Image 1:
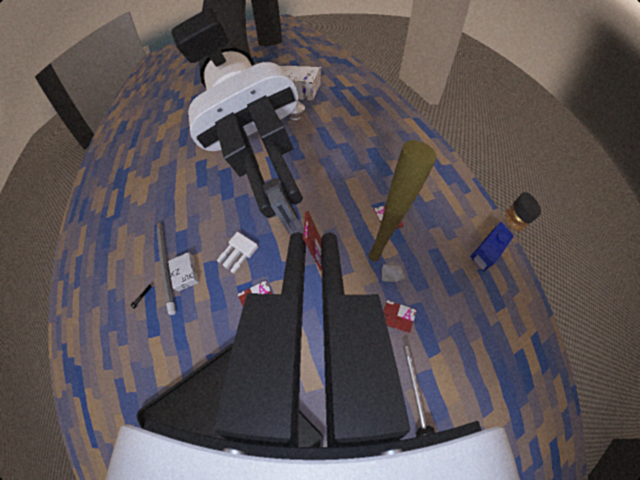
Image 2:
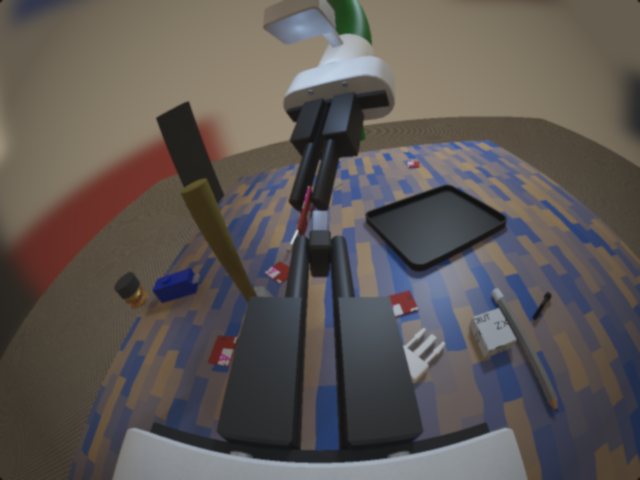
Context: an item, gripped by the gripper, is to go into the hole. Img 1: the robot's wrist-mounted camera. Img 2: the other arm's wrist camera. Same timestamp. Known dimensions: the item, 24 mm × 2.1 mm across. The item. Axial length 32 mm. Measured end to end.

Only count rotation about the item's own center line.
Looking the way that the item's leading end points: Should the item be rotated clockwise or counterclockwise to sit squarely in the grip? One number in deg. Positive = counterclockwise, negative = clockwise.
-23.2
